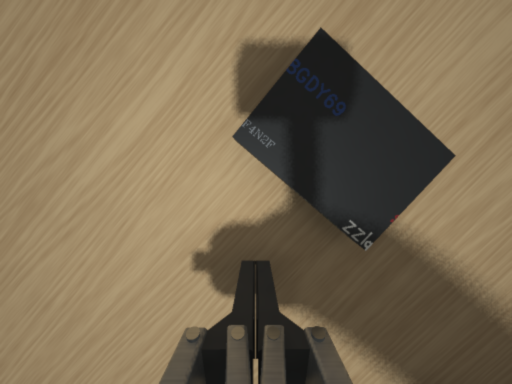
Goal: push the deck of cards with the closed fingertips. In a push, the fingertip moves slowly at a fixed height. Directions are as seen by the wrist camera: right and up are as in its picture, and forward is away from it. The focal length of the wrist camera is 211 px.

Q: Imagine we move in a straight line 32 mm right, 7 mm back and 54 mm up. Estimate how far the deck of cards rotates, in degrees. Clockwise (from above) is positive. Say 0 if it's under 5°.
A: 0

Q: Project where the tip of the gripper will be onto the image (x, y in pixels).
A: [318, 177]

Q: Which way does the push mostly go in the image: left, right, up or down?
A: up

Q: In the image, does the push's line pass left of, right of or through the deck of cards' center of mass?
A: Through it
